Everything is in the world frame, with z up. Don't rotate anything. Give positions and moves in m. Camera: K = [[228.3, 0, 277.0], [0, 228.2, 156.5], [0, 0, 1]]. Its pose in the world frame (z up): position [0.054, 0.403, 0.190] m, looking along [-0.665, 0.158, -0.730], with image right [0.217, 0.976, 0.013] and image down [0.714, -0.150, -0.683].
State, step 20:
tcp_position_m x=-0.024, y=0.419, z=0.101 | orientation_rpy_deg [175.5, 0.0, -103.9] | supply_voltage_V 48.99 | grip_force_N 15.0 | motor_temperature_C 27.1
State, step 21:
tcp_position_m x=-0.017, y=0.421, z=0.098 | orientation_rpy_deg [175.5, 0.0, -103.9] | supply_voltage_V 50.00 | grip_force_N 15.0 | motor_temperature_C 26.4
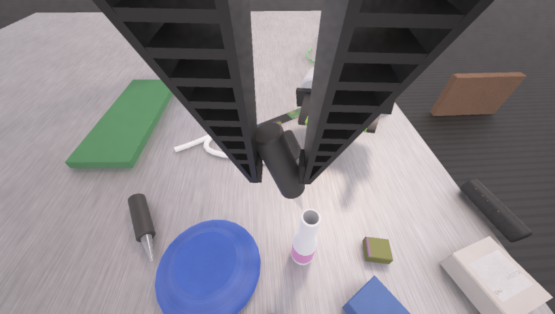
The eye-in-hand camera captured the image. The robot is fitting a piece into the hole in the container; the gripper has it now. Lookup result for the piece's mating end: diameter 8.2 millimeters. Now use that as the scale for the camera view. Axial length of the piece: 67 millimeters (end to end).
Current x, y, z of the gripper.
x=-0.017, y=0.421, z=0.098
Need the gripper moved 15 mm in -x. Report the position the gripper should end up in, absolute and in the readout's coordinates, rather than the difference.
x=-0.032, y=0.421, z=0.098
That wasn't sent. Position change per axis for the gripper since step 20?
x=0.007, y=0.002, z=-0.003
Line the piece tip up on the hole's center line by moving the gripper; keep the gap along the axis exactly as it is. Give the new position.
x=-0.011, y=0.425, z=0.098
